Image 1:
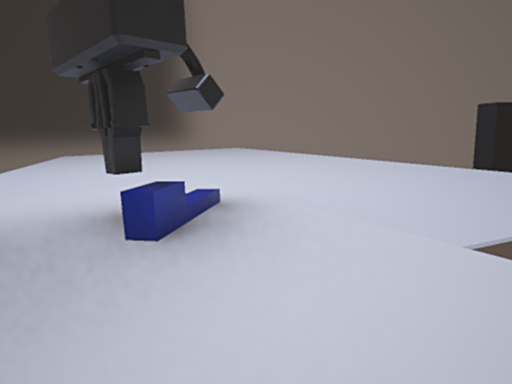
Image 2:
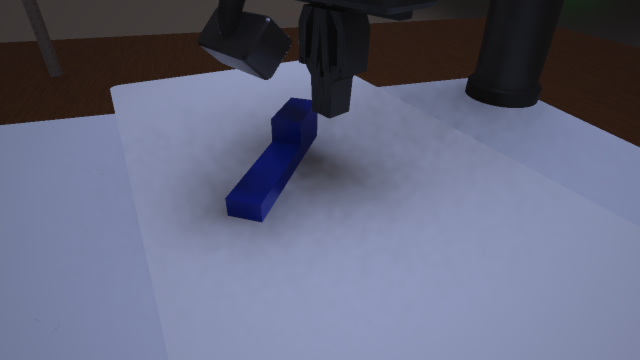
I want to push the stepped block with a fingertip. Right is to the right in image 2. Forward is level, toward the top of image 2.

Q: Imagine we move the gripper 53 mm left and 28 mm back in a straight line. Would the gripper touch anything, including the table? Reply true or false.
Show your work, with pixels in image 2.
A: Path of the gripper's tip: [330, 111] to [265, 123]
Height above the table: 48 mm to 48 mm
Nothing is in the way.
Answer: false
